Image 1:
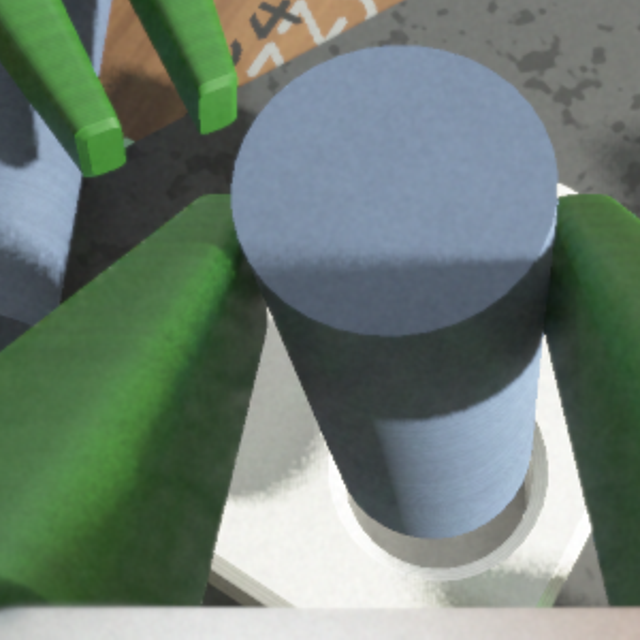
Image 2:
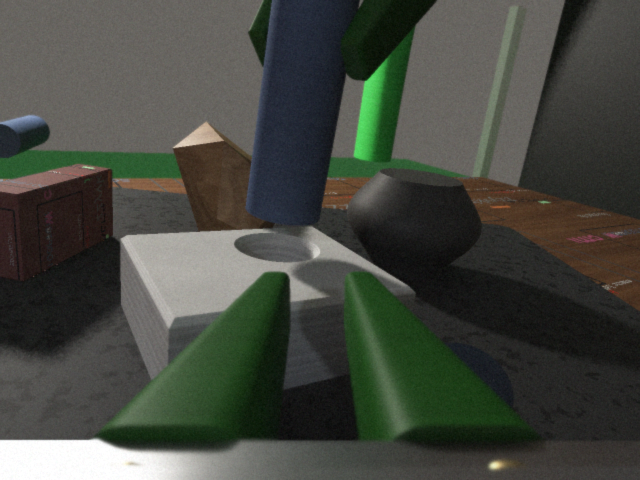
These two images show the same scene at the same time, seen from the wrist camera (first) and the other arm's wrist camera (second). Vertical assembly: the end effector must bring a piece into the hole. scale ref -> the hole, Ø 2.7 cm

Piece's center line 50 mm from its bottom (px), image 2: (306, 61)
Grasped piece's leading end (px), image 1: (432, 436)
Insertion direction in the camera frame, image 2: [-0.12, 0.94, 0.31]
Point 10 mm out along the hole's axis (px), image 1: (440, 445)
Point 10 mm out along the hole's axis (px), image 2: (280, 219)
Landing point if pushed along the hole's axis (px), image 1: (430, 462)
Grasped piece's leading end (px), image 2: (282, 212)
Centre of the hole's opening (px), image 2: (277, 246)
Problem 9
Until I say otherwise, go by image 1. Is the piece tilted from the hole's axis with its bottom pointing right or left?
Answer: Right
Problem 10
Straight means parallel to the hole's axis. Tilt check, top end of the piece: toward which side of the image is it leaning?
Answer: Left
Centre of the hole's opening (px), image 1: (438, 465)
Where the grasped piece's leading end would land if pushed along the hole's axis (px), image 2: (279, 247)
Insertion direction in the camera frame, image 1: [0.00, 0.50, 0.86]
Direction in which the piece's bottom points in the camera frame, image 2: [-0.17, 0.92, 0.34]
